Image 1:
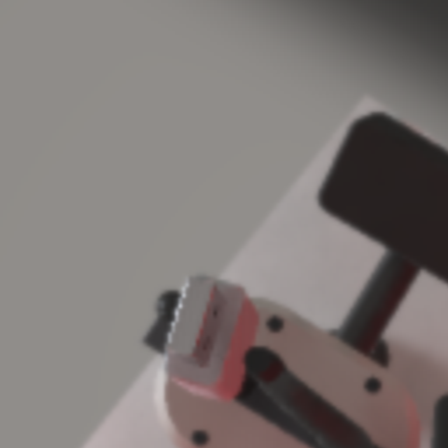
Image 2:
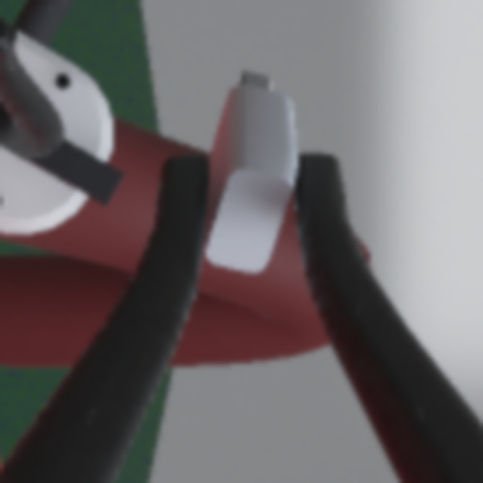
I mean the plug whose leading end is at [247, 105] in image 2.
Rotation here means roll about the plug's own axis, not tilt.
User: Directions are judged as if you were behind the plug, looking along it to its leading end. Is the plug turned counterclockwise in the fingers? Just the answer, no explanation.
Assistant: no
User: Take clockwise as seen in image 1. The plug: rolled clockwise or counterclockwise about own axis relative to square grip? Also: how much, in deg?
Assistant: 16° counterclockwise
